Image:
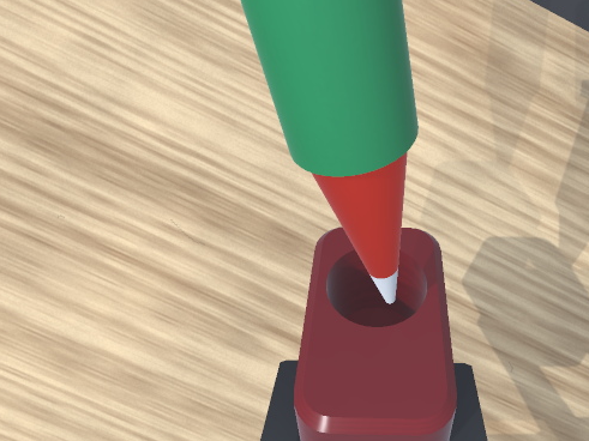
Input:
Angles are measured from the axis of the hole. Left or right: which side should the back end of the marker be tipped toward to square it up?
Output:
Right

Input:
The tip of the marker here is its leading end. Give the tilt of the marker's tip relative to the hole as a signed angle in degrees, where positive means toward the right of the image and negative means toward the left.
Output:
+10°

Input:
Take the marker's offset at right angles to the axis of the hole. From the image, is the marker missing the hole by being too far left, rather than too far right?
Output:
No

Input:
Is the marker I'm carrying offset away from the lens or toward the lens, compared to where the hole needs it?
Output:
It's offset toward the lens.
